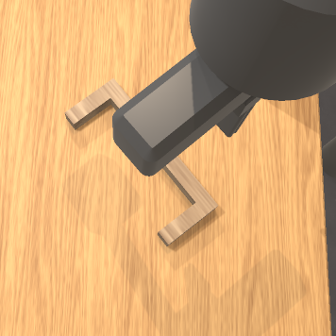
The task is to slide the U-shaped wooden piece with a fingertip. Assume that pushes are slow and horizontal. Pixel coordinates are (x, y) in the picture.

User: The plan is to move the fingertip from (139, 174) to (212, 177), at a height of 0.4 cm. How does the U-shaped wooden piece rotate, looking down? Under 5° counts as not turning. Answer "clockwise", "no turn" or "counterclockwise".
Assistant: counterclockwise
